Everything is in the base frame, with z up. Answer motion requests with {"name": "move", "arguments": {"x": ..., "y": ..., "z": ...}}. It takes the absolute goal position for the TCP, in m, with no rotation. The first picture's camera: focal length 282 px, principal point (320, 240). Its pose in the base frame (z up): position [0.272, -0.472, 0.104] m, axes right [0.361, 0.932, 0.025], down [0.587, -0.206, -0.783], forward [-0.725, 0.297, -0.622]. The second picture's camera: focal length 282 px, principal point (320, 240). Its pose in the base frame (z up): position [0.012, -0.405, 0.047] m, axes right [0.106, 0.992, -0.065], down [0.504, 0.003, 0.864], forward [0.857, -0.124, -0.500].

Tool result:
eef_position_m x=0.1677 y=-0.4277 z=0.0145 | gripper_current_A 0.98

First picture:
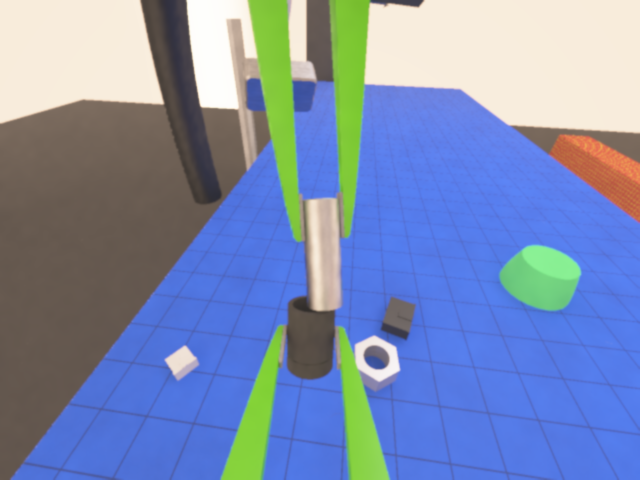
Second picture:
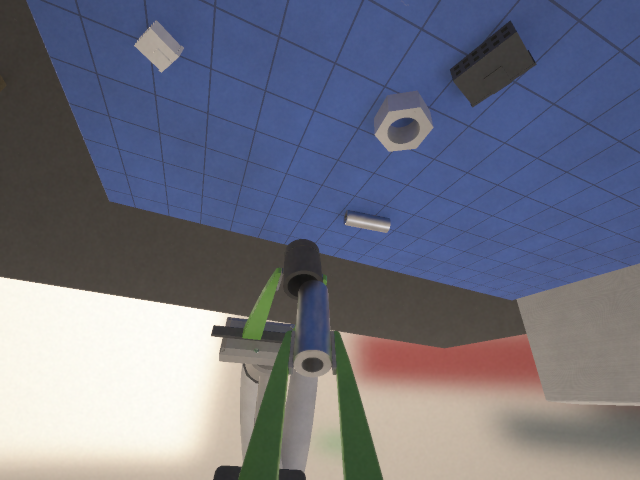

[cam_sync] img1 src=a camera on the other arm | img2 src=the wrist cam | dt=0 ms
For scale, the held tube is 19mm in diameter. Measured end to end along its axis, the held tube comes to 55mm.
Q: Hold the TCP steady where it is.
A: {"name": "move", "arguments": {"x": 0.1677, "y": -0.4277, "z": 0.0145}}

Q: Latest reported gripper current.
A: 0.98 A
